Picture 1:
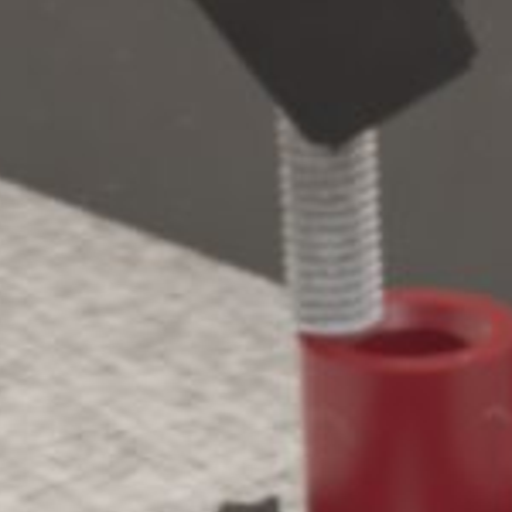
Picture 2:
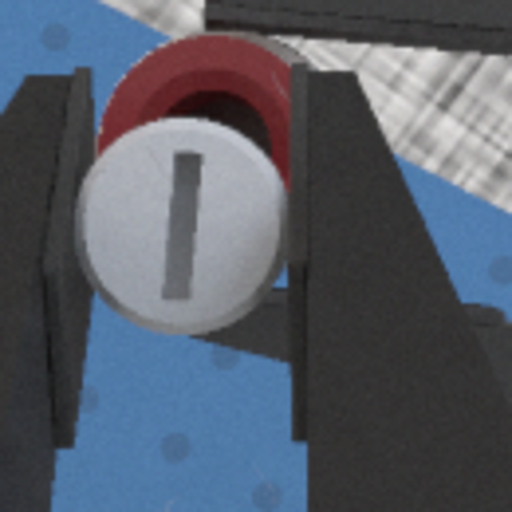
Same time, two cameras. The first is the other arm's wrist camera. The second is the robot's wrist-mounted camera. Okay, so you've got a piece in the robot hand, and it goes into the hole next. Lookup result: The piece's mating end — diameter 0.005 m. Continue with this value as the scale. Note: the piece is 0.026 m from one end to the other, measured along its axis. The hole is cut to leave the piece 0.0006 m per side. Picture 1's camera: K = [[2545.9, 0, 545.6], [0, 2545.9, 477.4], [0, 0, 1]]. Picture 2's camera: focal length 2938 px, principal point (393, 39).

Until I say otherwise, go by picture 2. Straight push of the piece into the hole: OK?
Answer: Not yet. Move the piece 3.9 mm toward the top of the picture. Then push it straight in.
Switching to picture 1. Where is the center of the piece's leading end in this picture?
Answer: (335, 318)
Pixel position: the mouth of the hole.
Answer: (410, 328)
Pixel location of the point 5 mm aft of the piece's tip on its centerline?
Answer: (331, 227)
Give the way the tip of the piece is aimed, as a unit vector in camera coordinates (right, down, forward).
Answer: [0.01, 0.91, 0.41]
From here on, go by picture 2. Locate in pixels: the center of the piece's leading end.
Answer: (206, 222)
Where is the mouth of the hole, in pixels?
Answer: (211, 148)
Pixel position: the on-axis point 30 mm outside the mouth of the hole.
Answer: (179, 128)
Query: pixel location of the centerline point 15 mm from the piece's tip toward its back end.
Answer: (193, 224)
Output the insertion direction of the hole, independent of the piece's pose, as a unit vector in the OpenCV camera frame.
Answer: [-0.02, 0.06, 1.00]
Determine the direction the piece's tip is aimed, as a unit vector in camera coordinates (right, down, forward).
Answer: [-0.02, 0.05, 1.00]
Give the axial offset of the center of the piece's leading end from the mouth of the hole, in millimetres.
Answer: 0.6
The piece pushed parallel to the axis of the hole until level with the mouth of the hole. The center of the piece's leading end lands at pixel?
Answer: (207, 222)
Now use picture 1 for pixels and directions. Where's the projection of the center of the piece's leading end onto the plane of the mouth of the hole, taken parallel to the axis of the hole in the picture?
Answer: (335, 329)
